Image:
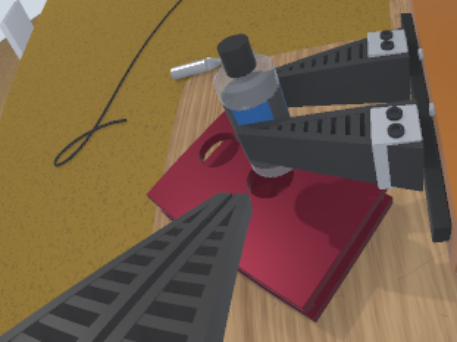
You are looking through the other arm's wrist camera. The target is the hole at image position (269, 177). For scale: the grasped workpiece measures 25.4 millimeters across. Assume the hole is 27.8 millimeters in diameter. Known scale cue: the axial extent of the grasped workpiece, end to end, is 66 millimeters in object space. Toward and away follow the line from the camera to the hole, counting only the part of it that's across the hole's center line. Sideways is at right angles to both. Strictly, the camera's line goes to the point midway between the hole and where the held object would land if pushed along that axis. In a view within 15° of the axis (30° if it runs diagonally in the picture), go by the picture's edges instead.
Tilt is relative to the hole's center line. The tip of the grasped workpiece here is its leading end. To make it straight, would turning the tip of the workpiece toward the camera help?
No
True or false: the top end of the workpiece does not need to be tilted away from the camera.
True
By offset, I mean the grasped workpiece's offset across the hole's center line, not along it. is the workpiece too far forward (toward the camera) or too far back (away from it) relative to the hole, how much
too far forward, 14.5 mm
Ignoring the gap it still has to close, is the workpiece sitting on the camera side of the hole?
Yes
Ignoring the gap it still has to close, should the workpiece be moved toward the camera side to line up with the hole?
No
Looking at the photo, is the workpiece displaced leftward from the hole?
No
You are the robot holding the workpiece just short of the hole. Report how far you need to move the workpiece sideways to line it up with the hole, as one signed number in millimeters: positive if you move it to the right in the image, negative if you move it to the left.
-7.6 mm
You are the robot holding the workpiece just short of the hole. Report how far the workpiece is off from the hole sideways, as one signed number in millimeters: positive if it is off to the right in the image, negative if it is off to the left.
+7.6 mm
